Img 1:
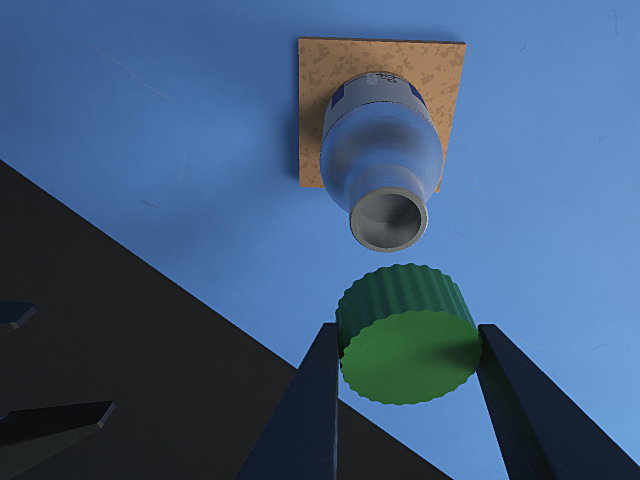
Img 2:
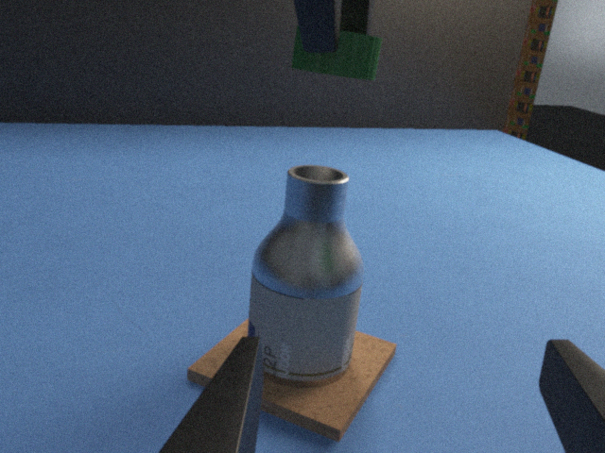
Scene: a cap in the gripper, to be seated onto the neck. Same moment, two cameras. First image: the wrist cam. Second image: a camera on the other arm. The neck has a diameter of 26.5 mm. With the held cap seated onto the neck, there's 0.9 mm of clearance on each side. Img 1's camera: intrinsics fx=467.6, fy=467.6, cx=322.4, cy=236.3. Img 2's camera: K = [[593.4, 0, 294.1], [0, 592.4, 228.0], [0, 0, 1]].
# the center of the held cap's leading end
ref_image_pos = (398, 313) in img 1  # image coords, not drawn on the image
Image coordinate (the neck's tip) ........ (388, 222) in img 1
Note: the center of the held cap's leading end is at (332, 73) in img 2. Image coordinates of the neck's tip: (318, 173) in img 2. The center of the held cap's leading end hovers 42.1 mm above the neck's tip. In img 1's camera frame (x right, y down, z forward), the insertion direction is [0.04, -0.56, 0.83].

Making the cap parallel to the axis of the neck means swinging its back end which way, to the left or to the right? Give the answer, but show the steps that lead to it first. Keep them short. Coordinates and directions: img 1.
Leading end at (398, 313)
10 mm back along its center line: (406, 342)
If it were straight, that would be at (402, 341)
The difference has a component of 3.8 px to the right
At about 4.11 px/mm, that's 3.8 / 4.11 = 0.9 mm
Its back end leans asin(0.9 / 10) = 5° that way, so its leading end points to the left
=> Left

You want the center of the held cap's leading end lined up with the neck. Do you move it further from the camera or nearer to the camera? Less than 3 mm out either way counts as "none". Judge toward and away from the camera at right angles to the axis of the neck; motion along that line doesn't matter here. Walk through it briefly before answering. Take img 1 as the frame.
Img 1: leading end at (398, 313), neck at (388, 222)
Img 2: leading end at (332, 73), neck at (318, 173)
Let g be the gap along the axis, d the offset away from img 1's camera, and s the offset to the right in img 1
s ≈ -0.6 mm
In img 1 it looks 24.2 mm out along the axis: 0.54 g + 0.84 d = 24.2
In img 2 it looks 40.1 mm out along the axis: 0.96 g - 0.05 d + 0.28 s = 40.1
Solving: g = 42.0 mm, d = 1.8 mm
=> none

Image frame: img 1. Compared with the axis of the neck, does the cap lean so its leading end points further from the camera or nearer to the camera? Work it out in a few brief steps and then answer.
If it were straight, the cap would be seen about 44° from end-on
It's seen about 46° from end-on
Its back end leans 46 - 44 = 2° further from the camera, so its leading end points nearer to the camera
=> Nearer
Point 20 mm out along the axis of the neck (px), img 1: (393, 257)
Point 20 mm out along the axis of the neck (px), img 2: (323, 127)
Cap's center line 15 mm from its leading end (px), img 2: (339, 34)
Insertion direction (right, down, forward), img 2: [-0.09, 0.92, 0.37]
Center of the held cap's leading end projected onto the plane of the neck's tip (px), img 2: (321, 174)
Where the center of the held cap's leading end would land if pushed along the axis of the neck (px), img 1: (387, 226)

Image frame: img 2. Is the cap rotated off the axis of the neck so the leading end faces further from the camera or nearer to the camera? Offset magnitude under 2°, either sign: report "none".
Nearer

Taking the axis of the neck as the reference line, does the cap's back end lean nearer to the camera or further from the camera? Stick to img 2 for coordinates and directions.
Further
